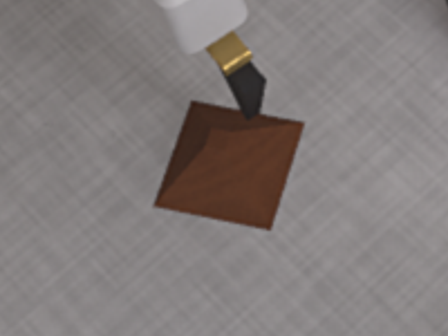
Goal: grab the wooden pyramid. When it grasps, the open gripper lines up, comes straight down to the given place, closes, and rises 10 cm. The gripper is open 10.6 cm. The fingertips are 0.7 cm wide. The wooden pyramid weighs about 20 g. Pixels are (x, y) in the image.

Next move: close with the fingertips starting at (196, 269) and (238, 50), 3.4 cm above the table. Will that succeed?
No.
